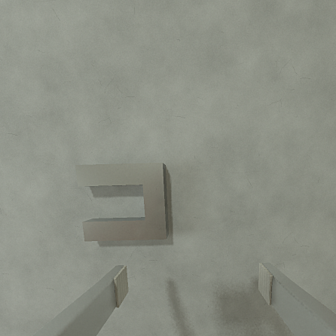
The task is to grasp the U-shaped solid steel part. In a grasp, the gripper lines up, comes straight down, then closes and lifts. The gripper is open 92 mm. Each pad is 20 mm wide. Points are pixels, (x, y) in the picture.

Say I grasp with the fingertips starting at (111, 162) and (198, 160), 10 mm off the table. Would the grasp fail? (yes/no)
yes
